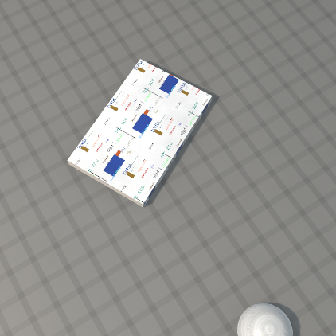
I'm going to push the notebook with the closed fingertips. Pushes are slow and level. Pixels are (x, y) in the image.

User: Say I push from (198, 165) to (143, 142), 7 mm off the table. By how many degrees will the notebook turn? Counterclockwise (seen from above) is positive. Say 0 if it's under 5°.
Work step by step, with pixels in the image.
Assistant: In the image, it goes mostly left.
The center of mass is at (141, 129).
The push's line passes below the center of mass.
Pushing left, below the center of mass, turns it clockwise.
Answer: -7
